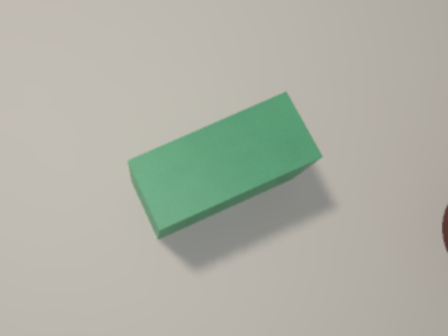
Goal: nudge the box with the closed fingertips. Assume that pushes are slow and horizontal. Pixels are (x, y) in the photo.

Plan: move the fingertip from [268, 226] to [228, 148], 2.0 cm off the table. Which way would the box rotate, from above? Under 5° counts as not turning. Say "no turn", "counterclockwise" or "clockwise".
counterclockwise
